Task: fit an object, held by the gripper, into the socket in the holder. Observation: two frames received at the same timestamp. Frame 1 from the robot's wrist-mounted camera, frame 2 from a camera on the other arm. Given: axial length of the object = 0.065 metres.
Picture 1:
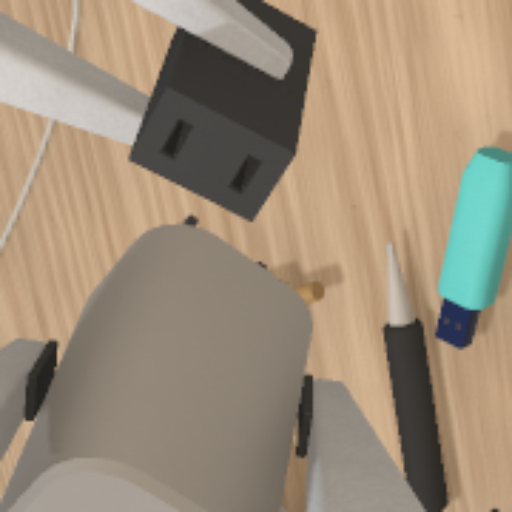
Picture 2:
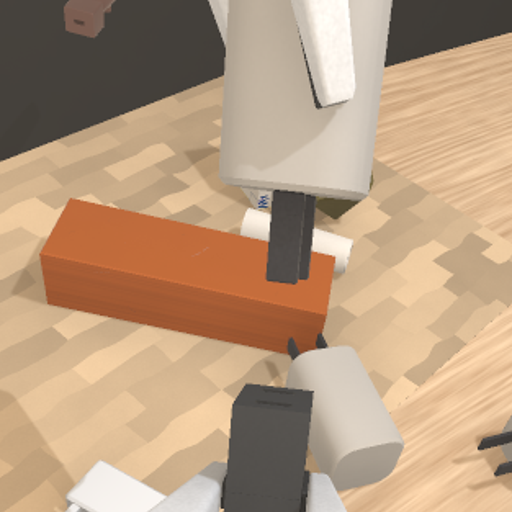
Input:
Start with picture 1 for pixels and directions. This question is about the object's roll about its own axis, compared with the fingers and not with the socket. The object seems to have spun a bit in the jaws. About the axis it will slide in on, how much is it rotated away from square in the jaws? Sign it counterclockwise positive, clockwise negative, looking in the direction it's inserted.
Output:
-29.5°
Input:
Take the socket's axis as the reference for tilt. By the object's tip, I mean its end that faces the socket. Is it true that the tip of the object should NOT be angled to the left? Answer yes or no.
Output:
no
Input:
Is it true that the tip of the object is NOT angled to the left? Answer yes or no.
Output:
yes
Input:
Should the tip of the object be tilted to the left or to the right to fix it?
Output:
The tip should be tilted to the left.
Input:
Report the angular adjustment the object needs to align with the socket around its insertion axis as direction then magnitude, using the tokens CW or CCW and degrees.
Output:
CCW 7.9
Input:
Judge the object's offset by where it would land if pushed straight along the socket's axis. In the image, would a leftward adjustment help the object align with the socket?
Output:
Yes
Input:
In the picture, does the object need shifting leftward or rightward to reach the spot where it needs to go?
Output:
It needs shifting leftward.
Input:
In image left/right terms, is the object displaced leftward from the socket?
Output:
No
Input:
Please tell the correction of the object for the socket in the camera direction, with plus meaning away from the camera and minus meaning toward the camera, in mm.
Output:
-1.0 mm
